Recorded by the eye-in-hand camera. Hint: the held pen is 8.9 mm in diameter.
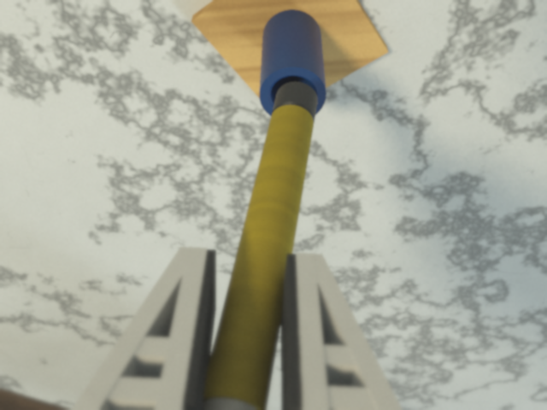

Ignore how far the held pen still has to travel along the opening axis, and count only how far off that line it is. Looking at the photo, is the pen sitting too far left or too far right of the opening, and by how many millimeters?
Too far right, 1.1 mm

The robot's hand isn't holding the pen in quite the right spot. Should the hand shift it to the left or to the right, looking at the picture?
It should shift it to the left.

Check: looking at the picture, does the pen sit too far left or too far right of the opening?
Too far right

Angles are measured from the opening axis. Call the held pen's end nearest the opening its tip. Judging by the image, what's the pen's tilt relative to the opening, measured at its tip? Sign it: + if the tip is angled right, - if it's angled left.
8°

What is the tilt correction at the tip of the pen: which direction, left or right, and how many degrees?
Left, 8°

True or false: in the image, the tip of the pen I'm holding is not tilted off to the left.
True

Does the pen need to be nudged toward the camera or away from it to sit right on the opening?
Away from it

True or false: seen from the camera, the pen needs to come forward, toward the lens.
False

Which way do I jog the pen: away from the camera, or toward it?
away
